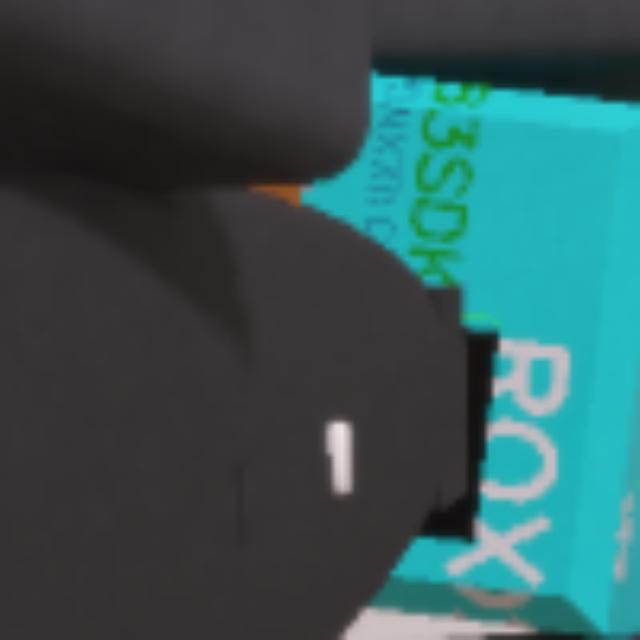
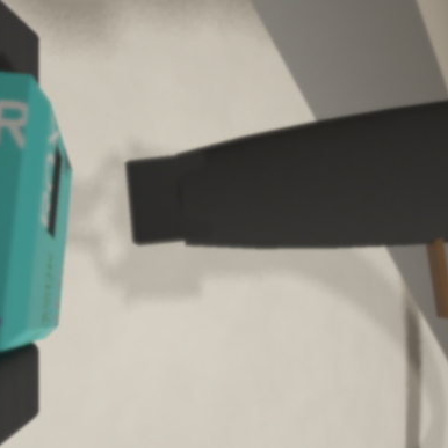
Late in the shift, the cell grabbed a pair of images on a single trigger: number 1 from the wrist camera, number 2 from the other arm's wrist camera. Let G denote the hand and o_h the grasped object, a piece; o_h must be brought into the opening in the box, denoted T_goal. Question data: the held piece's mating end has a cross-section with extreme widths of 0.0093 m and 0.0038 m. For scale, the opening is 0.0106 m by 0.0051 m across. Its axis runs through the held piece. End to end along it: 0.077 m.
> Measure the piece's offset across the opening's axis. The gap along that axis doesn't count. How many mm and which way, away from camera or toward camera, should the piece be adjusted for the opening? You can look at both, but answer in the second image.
2.0 mm away from the camera.
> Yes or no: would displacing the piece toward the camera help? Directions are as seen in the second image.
No
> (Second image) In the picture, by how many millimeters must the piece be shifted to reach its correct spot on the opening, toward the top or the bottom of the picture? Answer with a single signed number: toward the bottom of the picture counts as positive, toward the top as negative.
-0.9 mm
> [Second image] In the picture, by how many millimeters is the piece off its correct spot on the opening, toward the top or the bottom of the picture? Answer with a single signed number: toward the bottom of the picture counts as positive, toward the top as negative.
+0.9 mm
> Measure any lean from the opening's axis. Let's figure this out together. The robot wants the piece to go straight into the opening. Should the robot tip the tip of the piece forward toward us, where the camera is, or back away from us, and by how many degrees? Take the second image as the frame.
Forward toward us, 5 degrees.
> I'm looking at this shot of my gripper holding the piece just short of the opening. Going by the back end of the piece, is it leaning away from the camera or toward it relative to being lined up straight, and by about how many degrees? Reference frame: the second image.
Toward the camera, 5°
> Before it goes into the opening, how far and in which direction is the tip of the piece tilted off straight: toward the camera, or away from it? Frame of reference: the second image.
5° away from the camera
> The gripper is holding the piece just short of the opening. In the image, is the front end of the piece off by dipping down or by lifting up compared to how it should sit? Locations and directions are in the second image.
down
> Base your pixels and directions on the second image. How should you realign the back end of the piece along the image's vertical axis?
Tilt it down
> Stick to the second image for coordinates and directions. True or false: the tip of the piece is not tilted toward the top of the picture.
True
